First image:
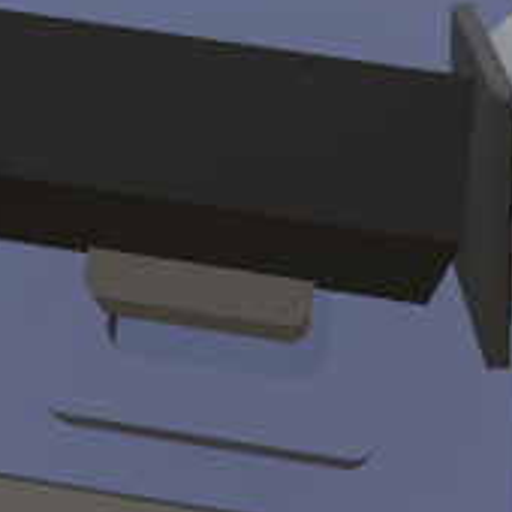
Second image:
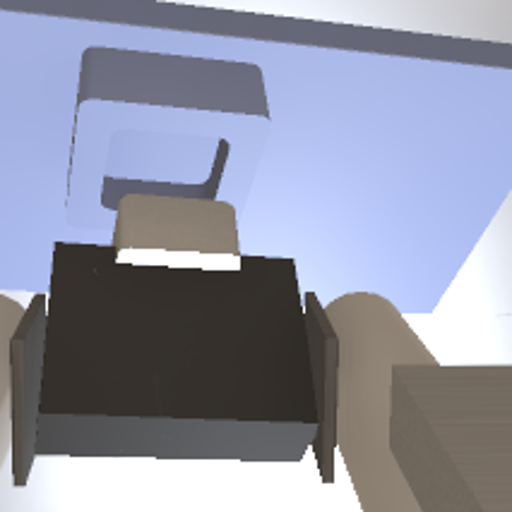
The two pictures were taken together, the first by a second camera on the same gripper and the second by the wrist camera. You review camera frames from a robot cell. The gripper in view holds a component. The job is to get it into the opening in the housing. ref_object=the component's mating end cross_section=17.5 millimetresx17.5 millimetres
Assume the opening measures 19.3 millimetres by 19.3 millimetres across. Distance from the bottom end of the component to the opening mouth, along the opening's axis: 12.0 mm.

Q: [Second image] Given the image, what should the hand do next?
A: It's lined up and straight, so push it straight in.
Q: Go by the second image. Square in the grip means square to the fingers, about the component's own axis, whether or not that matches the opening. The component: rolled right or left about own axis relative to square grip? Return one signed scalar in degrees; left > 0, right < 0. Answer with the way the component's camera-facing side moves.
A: -9
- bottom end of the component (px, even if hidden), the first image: (217, 220)
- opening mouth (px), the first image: (228, 253)
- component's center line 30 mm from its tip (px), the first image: (203, 133)
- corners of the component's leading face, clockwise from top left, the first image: (137, 107), (328, 135), (301, 340), (100, 308)
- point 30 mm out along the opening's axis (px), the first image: (217, 178)
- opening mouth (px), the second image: (163, 175)
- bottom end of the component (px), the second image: (169, 233)
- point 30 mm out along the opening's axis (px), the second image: (169, 330)
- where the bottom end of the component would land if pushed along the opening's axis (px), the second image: (167, 177)
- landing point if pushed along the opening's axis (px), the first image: (221, 247)
